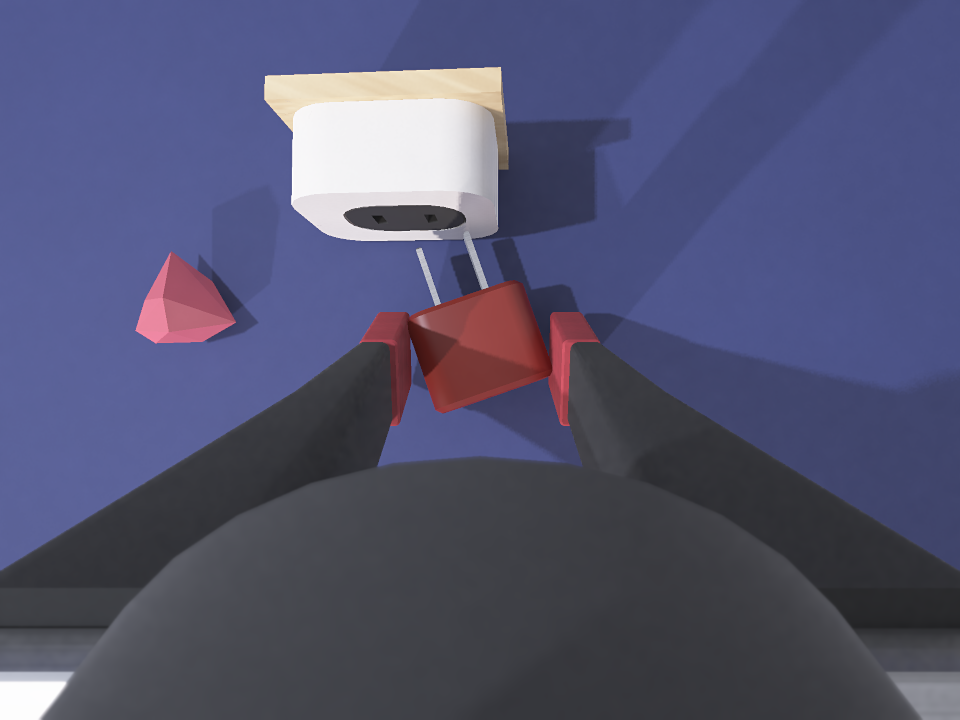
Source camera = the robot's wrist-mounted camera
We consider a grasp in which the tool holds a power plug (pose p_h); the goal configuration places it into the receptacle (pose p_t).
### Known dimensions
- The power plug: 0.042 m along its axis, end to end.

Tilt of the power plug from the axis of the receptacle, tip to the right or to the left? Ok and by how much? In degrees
19 deg left

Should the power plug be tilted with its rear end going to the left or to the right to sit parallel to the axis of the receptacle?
left

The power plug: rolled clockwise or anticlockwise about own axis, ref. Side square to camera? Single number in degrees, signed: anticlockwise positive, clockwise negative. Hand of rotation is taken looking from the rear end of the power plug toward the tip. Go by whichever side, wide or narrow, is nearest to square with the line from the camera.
-2

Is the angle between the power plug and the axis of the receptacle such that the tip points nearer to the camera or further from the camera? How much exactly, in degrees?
2 deg further

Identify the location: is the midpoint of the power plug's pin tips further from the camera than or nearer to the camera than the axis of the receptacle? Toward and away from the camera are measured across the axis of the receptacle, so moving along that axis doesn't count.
further
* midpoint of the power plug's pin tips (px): [442, 242]
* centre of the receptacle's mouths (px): [405, 219]
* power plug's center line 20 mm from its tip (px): [467, 314]
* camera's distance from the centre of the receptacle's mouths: 17.3 cm
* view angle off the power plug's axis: 76 deg
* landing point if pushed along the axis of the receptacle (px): [442, 229]
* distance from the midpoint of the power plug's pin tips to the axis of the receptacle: 13 mm
